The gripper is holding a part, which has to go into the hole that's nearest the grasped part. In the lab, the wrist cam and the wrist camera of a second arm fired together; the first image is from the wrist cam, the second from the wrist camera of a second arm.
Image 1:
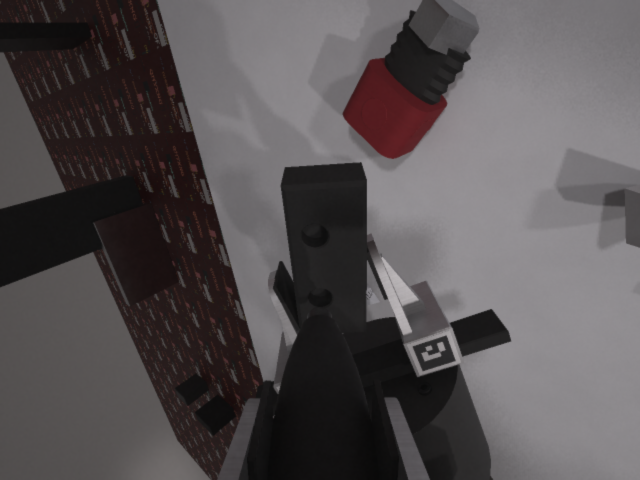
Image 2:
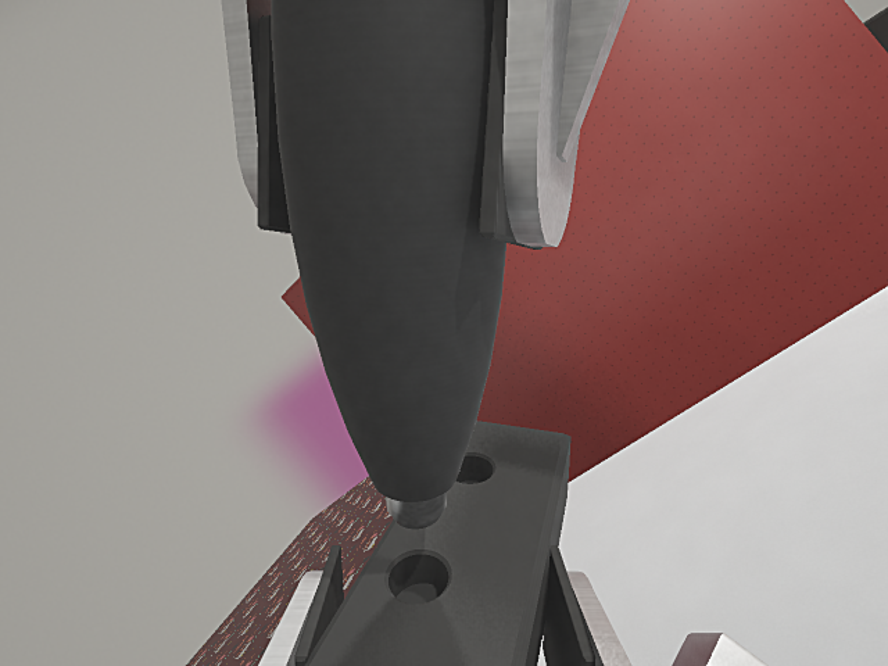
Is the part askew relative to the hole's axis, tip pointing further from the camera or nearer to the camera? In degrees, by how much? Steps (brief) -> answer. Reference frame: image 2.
If it were straight, the part would be seen about 49° from end-on
It's seen about 49° from end-on
Its rear end leans 49 - 49 = 0°
So: 0°
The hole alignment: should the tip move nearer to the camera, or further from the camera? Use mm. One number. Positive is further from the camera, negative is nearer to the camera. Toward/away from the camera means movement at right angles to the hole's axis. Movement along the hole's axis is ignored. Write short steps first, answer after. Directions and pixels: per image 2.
Image 2: tip at [417, 511], hole at [418, 575]
Image 1: tip at [319, 314], hole at [320, 298]
Let g be the gap along the axis, d the offset away from image 2's camera, and s the offset to the right in image 2
s ≈ 0.5 mm
In image 2 it looks 7.4 mm out along the axis: 0.68 g + 0.74 d = 7.4
In image 1 it looks 4.8 mm out along the axis: 0.65 g - 0.66 d - 0.37 s = 4.8
Solving: g = 9.2 mm, d = 1.5 mm
So: -1.5
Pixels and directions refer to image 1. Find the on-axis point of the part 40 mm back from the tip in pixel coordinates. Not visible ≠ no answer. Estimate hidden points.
[322, 444]
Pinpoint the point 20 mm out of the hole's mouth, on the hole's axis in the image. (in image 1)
[320, 345]
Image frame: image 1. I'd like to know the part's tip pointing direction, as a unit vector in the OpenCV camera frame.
[-0.02, -0.51, 0.86]
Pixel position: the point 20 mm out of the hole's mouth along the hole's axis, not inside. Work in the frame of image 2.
[407, 449]
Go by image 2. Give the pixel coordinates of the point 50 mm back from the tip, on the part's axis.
[393, 81]
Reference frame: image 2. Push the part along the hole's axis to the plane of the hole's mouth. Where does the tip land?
[421, 565]
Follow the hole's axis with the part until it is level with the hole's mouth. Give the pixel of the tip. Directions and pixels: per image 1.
[319, 294]
